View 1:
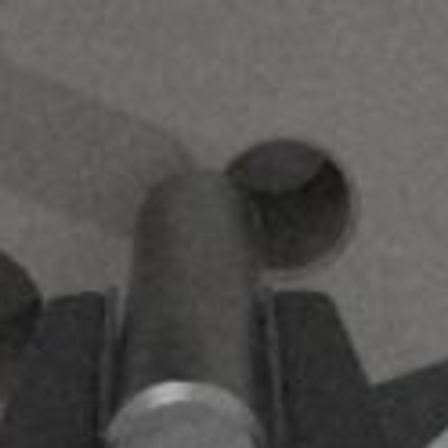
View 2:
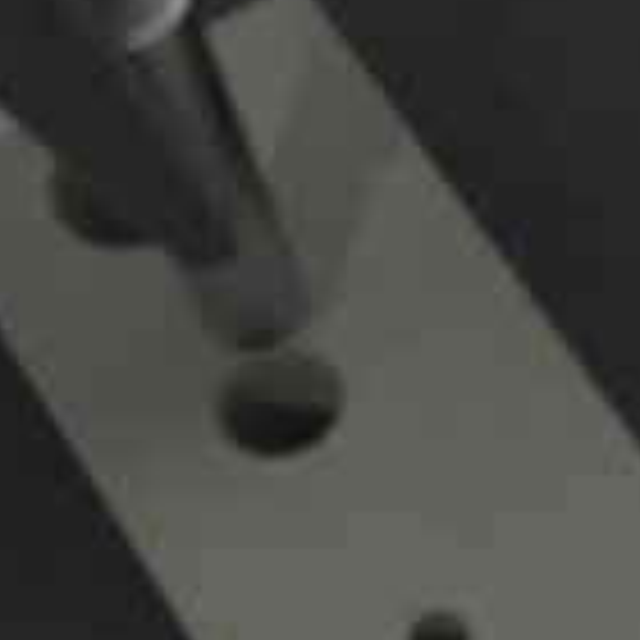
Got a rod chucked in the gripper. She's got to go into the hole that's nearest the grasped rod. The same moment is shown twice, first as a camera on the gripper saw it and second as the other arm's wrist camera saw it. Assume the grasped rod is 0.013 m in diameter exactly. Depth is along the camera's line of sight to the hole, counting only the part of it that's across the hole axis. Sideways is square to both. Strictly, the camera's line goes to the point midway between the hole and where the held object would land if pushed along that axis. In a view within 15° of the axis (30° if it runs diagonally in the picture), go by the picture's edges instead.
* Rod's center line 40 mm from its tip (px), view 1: [189, 394]
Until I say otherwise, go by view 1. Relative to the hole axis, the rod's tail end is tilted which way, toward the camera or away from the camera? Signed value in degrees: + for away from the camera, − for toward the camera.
-1
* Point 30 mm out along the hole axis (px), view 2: [202, 251]
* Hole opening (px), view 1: [282, 208]
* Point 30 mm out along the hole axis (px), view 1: [297, 328]
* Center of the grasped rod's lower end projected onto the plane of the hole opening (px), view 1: [198, 206]
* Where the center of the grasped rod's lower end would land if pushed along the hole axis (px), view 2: [269, 335]
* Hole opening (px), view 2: [277, 398]
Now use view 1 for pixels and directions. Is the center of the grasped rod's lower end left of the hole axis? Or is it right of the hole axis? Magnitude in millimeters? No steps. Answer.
Left, 9 mm
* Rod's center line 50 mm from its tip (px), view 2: [124, 9]
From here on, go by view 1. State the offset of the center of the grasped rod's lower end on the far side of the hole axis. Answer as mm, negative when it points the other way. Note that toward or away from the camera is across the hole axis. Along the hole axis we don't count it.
-1
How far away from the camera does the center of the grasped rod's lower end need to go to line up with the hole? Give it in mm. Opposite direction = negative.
1
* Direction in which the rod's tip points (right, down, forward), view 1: [0.01, -0.22, 0.97]
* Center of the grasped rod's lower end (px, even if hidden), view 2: [257, 310]
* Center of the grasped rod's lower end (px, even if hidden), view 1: [198, 225]
